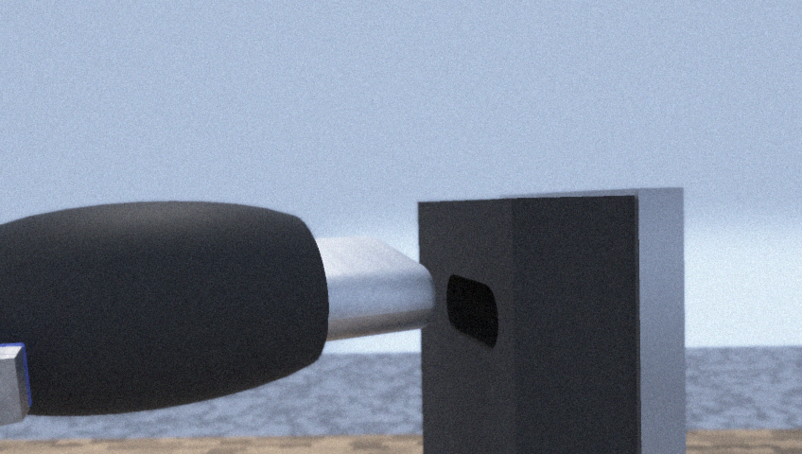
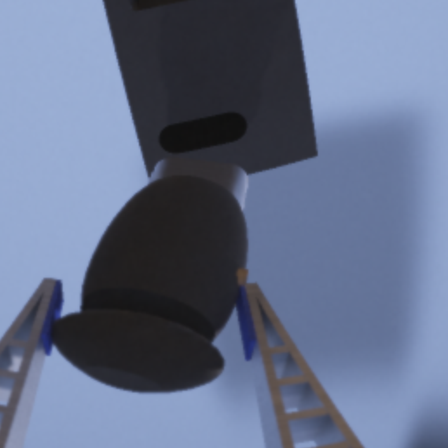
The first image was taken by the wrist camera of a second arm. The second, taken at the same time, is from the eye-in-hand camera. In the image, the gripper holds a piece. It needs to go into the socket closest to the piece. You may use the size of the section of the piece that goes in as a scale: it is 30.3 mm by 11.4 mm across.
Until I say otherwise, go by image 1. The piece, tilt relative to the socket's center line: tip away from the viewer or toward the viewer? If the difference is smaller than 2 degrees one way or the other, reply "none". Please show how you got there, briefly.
If it were straight, the piece would be seen about 77° from end-on
It's seen about 63° from end-on
Its back end leans 77 - 63 = 14° toward the viewer, so its tip points away from the viewer
Answer: Away
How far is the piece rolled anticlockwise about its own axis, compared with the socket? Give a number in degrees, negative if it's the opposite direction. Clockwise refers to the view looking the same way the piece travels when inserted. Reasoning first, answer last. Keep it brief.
Across its tip, its midline runs from x=395, y=306 to x=399, y=251
Matched to the socket, that would run from x=398, y=307 to x=396, y=250
So it's rolled about 13° clockwise
Answer: -13
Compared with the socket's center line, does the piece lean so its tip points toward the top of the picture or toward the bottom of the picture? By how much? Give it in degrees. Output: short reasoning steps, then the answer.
Tip at x=397, y=279
50 mm back along its center line: x=108, y=306
If it were straight, that would be at x=112, y=293
The difference has a component of 14.3 px toward the bottom of the picture
At about 6.19 px/mm, that's 14.3 / 6.19 = 2.3 mm
Its back end leans asin(2.3 / 50) = 3° that way, so its tip points toward the top of the picture
Answer: 3 degrees up
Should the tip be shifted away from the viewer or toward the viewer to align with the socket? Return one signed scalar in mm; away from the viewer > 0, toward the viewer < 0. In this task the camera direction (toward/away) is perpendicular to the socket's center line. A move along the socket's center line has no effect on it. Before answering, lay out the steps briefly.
Image 1: tip at x=397, y=279, socket at x=469, y=309
Image 2: tip at x=201, y=173, socket at x=203, y=133
Let g be the gap along the axis, d the offset away from image 1's camera, and s the offset downward in image 1
s ≈ -6.6 mm
In image 1 it looks 13.0 mm out along the axis: 0.95 g + 0.32 d + 0.01 s = 13.0
In image 2 it looks -2.7 mm across the axis (right is positive): 0.99 d - 0.17 s = -2.7
Solving: g = 15.1 mm, d = -3.9 mm
Answer: 3.9
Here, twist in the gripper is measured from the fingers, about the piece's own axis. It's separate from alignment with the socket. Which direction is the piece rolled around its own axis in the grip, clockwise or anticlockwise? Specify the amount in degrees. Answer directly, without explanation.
0 degrees
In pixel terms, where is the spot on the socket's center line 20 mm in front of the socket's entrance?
x=369, y=315
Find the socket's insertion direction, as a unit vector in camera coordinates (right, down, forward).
[0.97, -0.03, 0.23]
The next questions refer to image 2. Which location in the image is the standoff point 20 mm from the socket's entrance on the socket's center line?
x=208, y=161
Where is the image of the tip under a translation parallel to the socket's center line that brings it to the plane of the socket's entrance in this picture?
x=198, y=151
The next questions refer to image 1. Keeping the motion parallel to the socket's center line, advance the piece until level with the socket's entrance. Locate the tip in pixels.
x=473, y=275
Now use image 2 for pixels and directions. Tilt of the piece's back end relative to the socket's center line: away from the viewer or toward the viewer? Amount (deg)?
0 degrees
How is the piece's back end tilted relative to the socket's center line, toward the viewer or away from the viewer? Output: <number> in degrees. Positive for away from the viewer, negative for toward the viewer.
0
